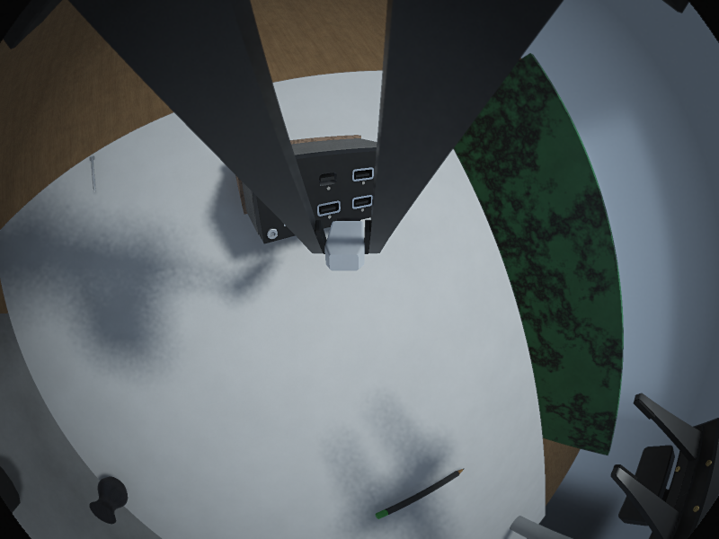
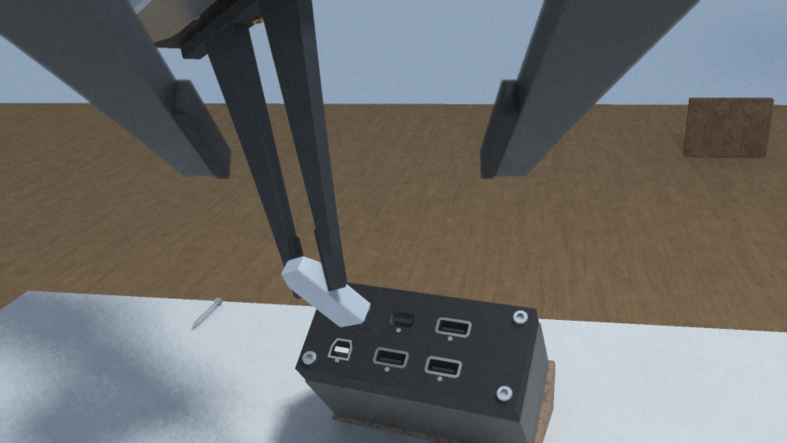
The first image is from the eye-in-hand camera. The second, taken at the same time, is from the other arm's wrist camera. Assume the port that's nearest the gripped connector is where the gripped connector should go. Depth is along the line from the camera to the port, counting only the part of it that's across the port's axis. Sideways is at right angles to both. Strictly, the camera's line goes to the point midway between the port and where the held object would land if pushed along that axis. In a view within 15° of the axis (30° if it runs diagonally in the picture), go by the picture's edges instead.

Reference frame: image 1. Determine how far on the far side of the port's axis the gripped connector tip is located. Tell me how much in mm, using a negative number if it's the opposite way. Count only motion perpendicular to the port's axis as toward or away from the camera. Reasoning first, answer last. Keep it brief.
Image 1: leading end at (348, 221), port at (329, 208)
Image 2: leading end at (376, 332), port at (390, 357)
Let g be the gap along the axis, d the offset away from image 1's camera, and s the offset downward in image 1
s ≈ -0.5 mm
In image 1 it looks 12.4 mm out along the axis: 0.53 g + 0.85 d = 12.4
In image 2 it looks 11.5 mm out along the axis: 0.46 g - 0.89 d - 0.01 s = 11.5
Solving: g = 24.1 mm, d = -0.5 mm
Answer: -0.5
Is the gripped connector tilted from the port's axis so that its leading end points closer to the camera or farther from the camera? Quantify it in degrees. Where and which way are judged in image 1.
Farther, 28 degrees
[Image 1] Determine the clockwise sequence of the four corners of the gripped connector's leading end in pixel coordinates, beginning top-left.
(337, 217), (360, 217), (360, 226), (337, 226)
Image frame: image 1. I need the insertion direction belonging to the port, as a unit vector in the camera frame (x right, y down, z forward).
[-0.52, -0.50, 0.70]
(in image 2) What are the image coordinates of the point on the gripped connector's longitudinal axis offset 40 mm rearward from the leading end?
(304, 275)
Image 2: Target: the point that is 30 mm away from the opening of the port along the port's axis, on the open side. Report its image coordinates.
(371, 327)
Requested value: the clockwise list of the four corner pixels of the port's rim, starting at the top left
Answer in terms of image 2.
(378, 349), (406, 354), (403, 365), (375, 360)
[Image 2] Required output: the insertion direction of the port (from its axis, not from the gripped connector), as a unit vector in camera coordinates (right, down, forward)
[0.25, 0.54, 0.80]
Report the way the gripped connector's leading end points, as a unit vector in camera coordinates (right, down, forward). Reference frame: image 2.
[0.66, 0.60, 0.45]
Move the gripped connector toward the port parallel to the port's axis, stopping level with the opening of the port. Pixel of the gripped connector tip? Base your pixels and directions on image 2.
(391, 356)
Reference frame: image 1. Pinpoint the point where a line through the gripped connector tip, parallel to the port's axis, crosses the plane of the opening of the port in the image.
(329, 207)
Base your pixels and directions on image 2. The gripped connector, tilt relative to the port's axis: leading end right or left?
Right
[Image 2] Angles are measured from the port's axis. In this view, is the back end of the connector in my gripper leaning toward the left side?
Yes
